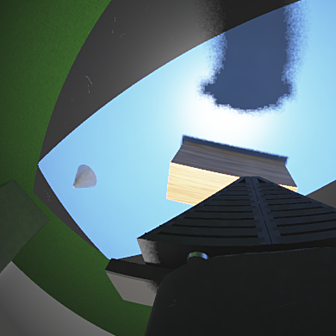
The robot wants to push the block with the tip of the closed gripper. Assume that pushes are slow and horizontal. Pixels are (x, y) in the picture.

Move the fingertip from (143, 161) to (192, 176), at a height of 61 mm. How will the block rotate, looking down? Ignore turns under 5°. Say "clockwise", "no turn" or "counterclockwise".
no turn
